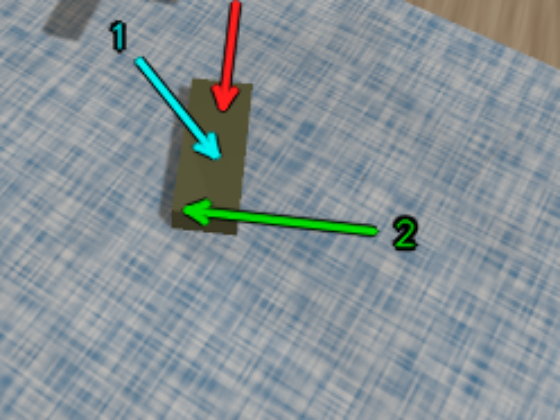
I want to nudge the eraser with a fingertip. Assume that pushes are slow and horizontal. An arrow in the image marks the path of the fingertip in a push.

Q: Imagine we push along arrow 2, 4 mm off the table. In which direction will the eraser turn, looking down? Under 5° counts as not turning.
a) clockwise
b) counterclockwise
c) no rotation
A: a
